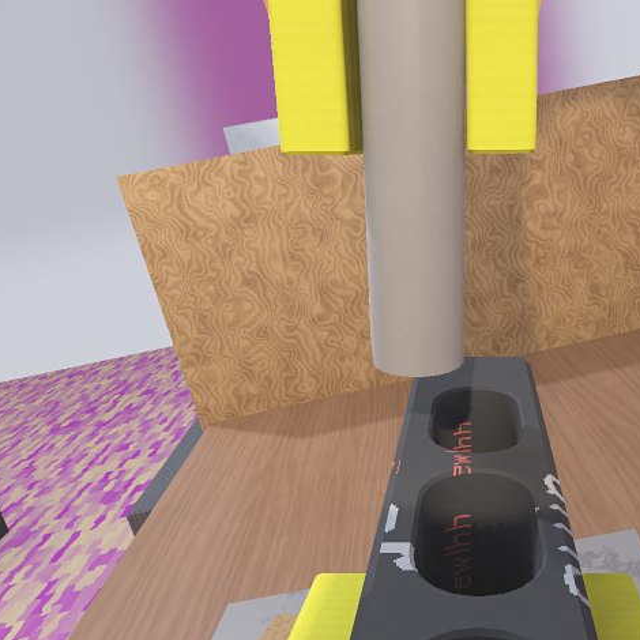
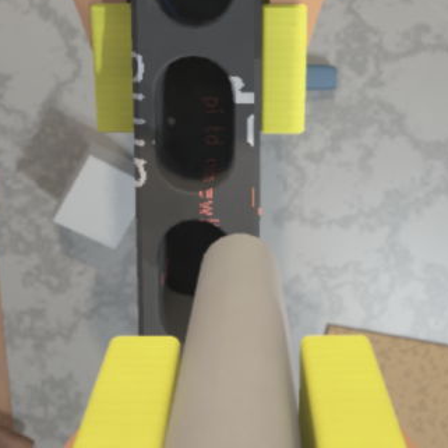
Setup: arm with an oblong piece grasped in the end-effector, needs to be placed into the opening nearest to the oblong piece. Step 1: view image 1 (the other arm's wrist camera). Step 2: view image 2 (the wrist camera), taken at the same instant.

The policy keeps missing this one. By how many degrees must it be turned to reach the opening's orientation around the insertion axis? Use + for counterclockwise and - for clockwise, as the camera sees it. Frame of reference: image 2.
-10°

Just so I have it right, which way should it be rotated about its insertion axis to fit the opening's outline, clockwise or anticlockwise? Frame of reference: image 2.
Clockwise

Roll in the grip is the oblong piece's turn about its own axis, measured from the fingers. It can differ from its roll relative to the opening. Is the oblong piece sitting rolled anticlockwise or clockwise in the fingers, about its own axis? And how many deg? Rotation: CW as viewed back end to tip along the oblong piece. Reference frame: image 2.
10 degrees anticlockwise

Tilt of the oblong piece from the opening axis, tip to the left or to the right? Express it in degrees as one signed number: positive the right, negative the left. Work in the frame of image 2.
1

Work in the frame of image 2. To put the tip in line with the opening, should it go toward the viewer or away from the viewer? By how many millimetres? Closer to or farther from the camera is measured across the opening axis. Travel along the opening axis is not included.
3.7 mm away

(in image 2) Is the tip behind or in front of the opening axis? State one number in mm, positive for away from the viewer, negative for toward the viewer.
-3.7

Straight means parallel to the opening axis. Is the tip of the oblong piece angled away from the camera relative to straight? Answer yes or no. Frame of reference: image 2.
yes

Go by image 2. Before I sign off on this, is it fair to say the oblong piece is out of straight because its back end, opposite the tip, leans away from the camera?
No

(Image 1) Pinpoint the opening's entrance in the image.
(476, 415)

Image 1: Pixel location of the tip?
(415, 347)

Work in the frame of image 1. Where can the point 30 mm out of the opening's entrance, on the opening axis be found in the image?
(477, 234)

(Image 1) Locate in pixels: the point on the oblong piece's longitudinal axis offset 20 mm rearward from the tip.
(412, 217)

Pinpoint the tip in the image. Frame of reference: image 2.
(245, 301)

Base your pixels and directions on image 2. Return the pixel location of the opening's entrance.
(195, 285)

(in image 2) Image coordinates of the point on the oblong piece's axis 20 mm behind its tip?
(243, 362)

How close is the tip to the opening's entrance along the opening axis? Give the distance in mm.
12.9 mm

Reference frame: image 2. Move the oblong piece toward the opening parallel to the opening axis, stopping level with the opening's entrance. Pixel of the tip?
(245, 270)

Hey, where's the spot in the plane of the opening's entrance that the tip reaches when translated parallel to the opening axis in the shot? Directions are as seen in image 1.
(417, 423)
